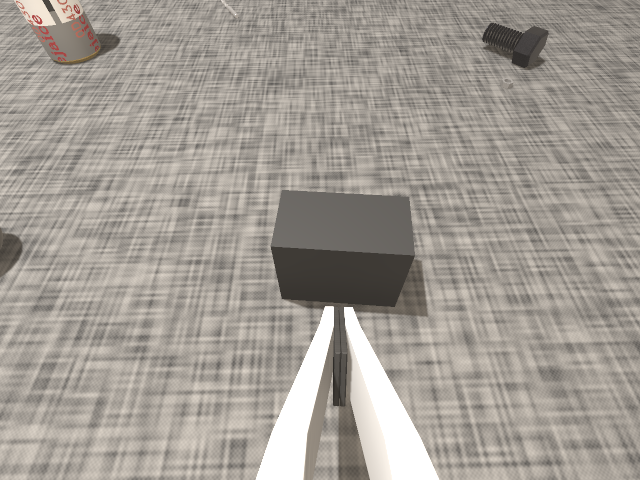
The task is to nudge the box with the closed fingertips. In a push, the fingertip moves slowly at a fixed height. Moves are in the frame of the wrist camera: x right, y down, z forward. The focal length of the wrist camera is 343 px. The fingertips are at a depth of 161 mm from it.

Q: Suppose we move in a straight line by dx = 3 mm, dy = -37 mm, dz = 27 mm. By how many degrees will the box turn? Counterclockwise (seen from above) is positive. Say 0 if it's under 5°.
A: 0

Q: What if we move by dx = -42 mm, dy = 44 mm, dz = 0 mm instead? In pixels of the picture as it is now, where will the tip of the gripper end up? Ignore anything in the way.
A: (249, 422)
